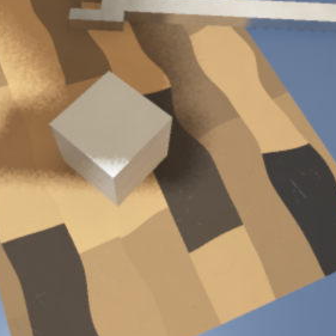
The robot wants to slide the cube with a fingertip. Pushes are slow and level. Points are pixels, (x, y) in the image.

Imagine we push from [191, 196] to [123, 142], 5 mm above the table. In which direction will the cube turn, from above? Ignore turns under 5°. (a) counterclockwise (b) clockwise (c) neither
a
